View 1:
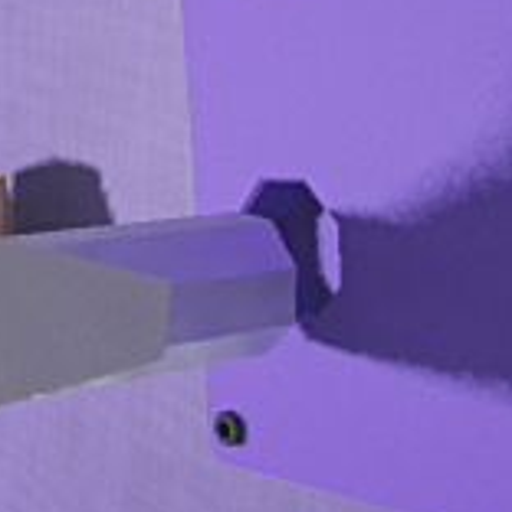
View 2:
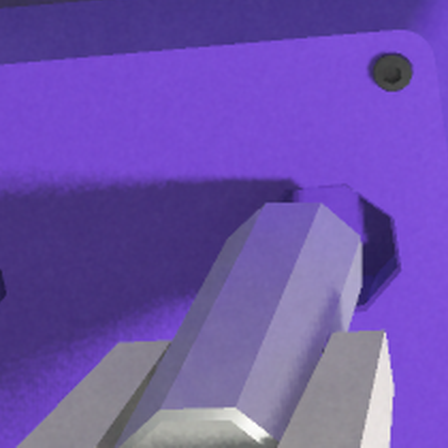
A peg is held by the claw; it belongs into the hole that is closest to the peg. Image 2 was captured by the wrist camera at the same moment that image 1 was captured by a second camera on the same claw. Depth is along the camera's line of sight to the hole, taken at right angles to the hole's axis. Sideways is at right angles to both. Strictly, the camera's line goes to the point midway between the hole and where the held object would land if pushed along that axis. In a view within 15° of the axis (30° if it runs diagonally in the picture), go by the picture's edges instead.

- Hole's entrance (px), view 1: [285, 252]
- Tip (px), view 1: [256, 281]
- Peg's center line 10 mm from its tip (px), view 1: [189, 291]
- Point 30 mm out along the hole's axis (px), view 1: [87, 282]
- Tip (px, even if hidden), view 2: [296, 258]
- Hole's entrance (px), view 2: [326, 251]
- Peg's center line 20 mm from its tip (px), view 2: [260, 344]
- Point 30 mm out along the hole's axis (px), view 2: [263, 380]
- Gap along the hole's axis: 7 mm
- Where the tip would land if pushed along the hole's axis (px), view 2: [309, 234]
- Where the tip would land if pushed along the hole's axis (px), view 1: [296, 274]

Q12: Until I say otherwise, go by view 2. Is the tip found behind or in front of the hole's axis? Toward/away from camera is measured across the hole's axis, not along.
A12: In front
